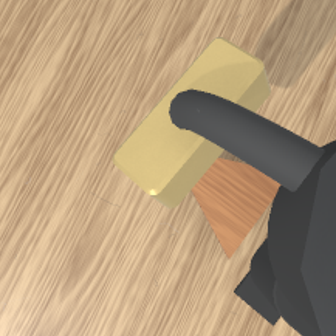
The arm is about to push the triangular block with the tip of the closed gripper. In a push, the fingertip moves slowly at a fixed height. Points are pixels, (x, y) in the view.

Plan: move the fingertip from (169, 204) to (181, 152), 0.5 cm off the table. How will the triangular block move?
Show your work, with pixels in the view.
In the view, it goes mostly up.
The center of mass is at (227, 193).
The push's line passes left of the center of mass.
Pushing up, left of the center of mass, turns it clockwise.
Answer: It slides, and turns clockwise by about 20° (seen from above).
